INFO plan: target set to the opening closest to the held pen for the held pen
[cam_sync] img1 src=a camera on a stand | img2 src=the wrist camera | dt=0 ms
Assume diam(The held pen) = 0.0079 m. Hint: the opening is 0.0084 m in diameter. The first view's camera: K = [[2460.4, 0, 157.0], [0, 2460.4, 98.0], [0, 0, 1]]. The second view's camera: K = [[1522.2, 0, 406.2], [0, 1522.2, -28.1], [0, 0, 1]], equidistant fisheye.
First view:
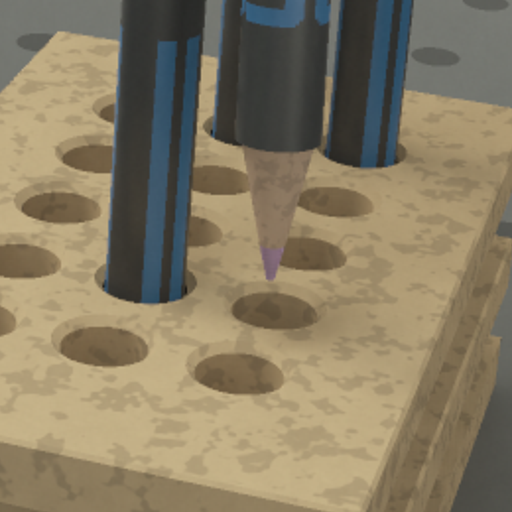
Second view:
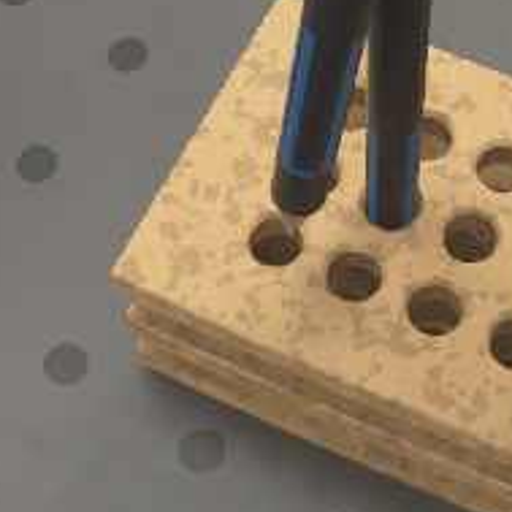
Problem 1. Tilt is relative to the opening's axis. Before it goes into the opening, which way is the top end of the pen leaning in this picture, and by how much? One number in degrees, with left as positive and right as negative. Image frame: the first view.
2°
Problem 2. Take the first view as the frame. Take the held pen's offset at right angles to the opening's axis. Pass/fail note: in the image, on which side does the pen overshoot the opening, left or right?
Right
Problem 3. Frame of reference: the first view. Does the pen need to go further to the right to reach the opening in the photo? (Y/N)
N
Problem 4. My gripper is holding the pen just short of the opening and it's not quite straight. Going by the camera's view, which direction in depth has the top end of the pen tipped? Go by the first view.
Away from the camera
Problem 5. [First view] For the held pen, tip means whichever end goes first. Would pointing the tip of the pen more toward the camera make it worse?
Yes
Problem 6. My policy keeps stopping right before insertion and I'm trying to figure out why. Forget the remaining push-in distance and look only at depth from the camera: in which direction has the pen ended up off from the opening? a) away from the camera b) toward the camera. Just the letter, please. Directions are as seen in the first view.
a
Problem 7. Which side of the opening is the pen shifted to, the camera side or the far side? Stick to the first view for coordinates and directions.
The far side, 3 mm.
